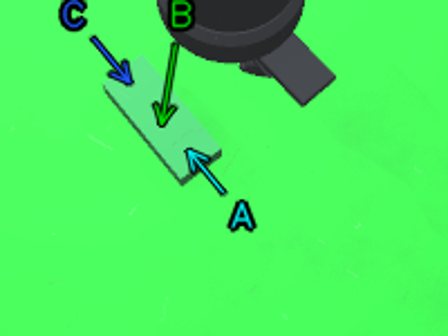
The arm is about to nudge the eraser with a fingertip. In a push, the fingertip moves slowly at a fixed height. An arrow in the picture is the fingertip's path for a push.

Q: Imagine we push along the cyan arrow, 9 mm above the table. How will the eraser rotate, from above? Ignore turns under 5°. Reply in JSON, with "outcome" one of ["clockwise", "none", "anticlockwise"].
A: {"outcome": "none"}

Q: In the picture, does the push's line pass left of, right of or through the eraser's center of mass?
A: Through it

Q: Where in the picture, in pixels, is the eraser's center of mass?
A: [162, 120]

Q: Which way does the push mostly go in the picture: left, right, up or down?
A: up

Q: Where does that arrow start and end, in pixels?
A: From [223, 192] to [189, 151]
